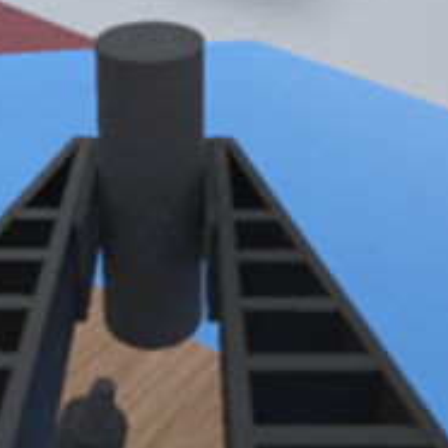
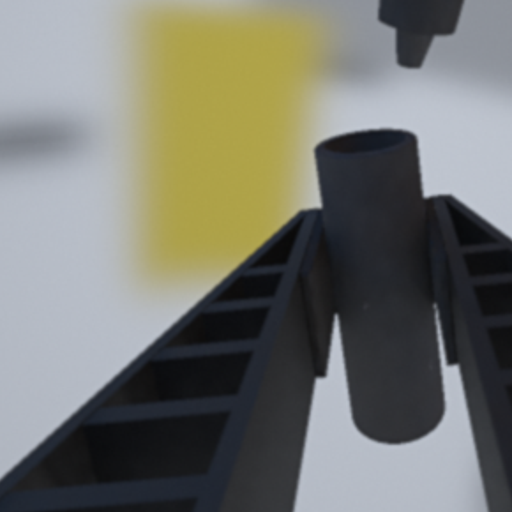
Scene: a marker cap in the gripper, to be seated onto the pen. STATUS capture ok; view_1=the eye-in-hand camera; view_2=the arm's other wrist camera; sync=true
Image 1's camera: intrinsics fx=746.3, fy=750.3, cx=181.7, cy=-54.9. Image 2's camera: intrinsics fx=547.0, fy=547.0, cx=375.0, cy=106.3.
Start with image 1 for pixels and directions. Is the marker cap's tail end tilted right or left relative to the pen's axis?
left
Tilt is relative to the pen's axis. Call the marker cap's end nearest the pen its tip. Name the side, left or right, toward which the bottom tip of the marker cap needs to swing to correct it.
left
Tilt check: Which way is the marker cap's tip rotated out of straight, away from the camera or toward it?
The tip is rotated 13° away from the camera.
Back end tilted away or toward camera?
toward
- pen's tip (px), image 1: [105, 384]
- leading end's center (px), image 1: [153, 313]
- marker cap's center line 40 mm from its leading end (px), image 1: [150, 85]
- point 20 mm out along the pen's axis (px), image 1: [137, 268]
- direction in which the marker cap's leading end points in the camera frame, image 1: [0.00, 0.97, 0.25]
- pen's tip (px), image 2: [408, 64]
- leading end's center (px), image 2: [365, 141]
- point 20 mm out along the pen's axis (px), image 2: [386, 182]
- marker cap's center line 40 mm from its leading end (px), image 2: [393, 369]
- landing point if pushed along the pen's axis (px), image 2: [378, 59]
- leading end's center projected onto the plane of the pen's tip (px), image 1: [131, 390]
